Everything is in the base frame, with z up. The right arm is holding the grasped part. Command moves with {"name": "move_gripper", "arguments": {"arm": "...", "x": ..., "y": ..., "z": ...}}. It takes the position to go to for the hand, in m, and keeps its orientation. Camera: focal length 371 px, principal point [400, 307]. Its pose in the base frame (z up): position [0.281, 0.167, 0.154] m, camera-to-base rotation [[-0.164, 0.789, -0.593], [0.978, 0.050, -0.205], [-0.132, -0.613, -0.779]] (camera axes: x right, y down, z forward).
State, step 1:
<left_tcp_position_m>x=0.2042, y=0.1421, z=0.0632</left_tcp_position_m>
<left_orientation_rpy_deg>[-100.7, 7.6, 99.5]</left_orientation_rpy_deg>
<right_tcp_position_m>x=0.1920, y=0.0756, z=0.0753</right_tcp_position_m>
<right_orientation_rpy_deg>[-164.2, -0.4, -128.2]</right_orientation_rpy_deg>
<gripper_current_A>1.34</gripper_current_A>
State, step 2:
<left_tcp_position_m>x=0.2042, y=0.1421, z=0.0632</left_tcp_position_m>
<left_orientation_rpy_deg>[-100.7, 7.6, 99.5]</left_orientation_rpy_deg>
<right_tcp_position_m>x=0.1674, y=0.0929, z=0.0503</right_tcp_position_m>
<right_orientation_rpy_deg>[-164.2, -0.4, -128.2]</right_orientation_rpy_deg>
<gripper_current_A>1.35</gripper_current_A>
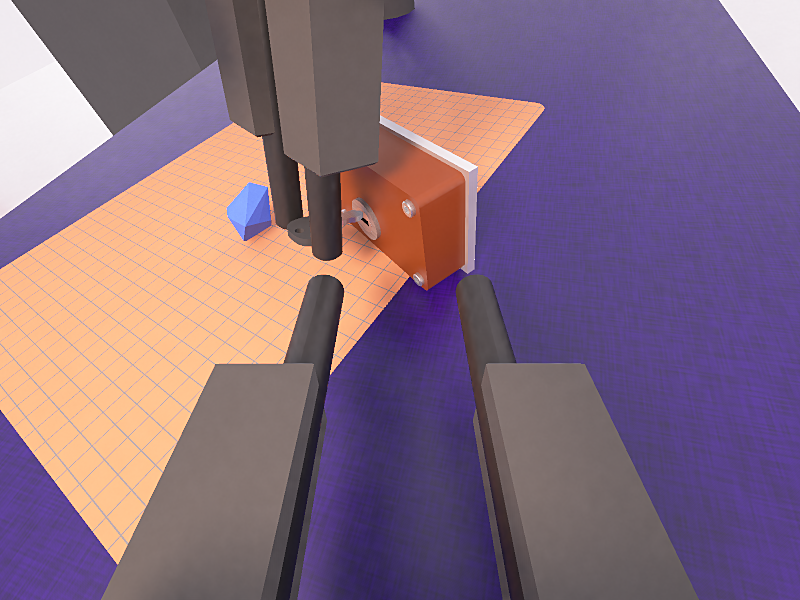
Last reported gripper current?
1.35 A
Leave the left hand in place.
{"name": "move_gripper", "arguments": {"arm": "left", "x": 0.2042, "y": 0.1421, "z": 0.0632}}
